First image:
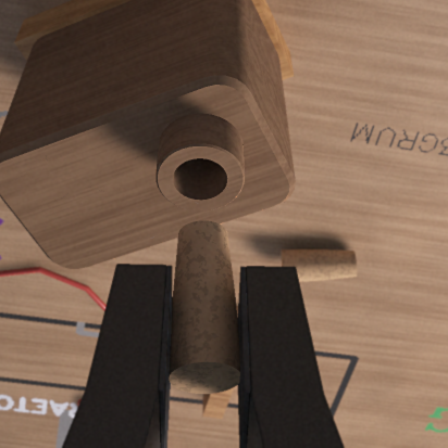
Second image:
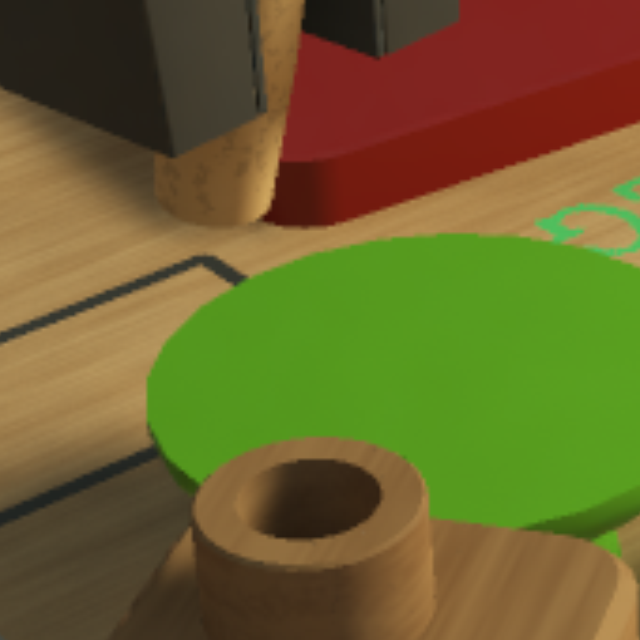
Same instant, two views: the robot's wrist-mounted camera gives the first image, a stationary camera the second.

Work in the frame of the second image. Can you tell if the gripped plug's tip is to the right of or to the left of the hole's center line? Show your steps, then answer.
Tip at [213, 194], hole at [308, 498]
Gap along the axis ≈ 25.4 mm
Pushed straight in, it lands at [242, 458]
Its miss has a component of 62.2 px to the left
Scale that way ≈ 12.0 px/mm
Offset = 62.2 / 12.0 = 5.2 mm
So: left

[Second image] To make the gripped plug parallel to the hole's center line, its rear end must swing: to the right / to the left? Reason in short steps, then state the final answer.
Tip at [213, 194]
10 mm back along its center line: [221, 89]
If it were straight, that would be at [200, 81]
The difference has a component of 19.8 px to the right
At about 12.92 px/mm, that's 19.8 / 12.92 = 1.5 mm
Its rear end leans asin(1.5 / 10) = 9° that way, so its tip points to the left
So: left

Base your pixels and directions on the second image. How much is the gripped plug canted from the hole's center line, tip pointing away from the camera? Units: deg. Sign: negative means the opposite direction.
8

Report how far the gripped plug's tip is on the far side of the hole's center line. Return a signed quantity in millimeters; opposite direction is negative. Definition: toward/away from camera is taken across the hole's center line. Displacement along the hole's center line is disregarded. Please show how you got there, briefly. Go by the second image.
The second image: tip at [213, 194], hole at [308, 498]
The first image: tip at [202, 234], hole at [200, 179]
Let g be the gap along the axis, d the offset away from the second image's camera, and s the offset to the right in the second image
s ≈ -5.2 mm
In the second image it looks 25.1 mm out along the axis: 0.83 g + 0.55 d + 0.01 s = 25.1
In the first image it looks 10.2 mm out along the axis: 0.66 g - 0.57 d + 0.49 s = 10.2
Solving: g = 25.5 mm, d = 7.2 mm
So: 7.2
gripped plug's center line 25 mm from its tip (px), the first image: [205, 366]
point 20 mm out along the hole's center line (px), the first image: [198, 247]
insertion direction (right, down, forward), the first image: [0.01, -0.51, 0.86]
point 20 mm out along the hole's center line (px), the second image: [289, 289]
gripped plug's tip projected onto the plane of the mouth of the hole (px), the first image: [204, 148]

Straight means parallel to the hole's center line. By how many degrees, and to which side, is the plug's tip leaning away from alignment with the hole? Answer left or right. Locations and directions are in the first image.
2 degrees, left

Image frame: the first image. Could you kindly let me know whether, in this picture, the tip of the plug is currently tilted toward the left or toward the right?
The tip is tilted toward the left.
